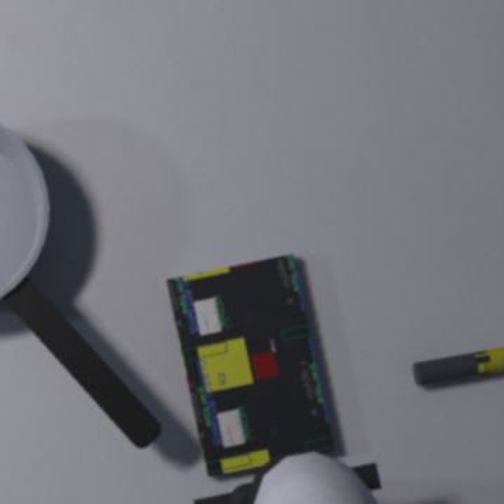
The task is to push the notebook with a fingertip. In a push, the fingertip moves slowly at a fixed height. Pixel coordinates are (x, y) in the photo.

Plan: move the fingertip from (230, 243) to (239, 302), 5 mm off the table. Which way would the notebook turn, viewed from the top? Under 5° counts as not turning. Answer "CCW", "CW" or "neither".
neither
